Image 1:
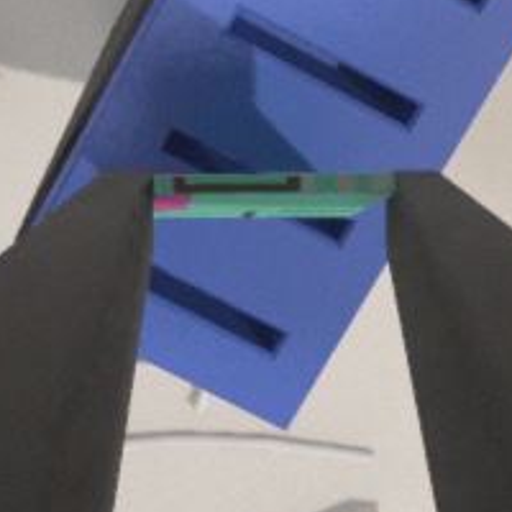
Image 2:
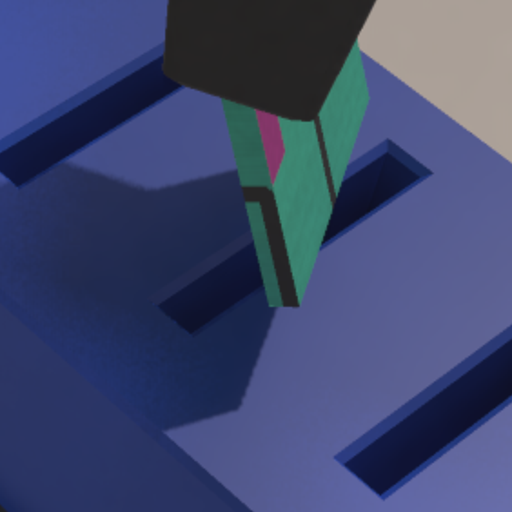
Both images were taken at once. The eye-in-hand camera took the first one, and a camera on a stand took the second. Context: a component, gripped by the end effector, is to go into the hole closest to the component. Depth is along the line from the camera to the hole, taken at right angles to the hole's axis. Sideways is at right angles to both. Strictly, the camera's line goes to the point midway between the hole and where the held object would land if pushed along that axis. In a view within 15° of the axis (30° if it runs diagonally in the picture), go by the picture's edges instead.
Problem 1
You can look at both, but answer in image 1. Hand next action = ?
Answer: Swing the component's back end 4.6° left and 23.5° to the far side, pivoting on its leading end. Twist it 28.7° clockwise, as seen from its back end. Shift the component 0.7 mm right and 1.1 mm to the near side. Then slide it straight in.
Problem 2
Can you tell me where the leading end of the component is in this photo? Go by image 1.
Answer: (250, 208)
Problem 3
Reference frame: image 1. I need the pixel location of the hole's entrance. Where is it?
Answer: (256, 187)
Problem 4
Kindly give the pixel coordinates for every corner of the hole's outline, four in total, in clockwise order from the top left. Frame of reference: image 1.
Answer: (172, 129), (351, 222), (338, 244), (160, 151)
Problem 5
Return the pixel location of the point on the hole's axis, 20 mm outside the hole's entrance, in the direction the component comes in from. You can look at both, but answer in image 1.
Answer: (256, 244)
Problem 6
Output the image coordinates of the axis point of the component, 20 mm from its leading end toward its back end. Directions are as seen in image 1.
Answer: (265, 194)
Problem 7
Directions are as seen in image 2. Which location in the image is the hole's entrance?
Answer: (294, 234)
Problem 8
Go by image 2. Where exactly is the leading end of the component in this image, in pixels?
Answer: (321, 200)
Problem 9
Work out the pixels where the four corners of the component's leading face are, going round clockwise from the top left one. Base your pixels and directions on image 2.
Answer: (341, 100), (369, 100), (300, 309), (269, 308)
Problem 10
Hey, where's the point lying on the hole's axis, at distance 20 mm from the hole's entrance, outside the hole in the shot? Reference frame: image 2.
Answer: (357, 34)
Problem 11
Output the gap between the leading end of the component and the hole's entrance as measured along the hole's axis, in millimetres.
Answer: 4.8 mm
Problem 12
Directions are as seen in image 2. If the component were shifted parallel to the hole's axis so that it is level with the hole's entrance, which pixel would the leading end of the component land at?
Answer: (307, 245)
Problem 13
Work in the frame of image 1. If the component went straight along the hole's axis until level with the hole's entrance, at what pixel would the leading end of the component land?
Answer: (250, 195)
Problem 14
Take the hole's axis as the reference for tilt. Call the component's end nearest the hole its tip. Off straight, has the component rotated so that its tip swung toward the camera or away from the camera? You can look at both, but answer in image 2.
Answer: Toward the camera
